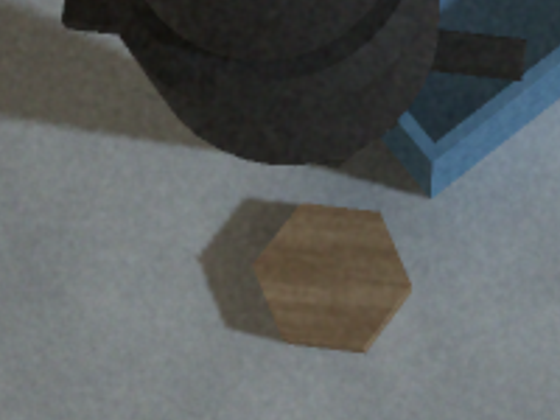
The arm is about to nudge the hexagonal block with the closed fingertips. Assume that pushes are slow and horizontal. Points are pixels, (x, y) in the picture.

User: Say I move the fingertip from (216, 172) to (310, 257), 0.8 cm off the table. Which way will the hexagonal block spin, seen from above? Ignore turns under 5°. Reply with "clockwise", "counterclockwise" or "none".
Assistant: none
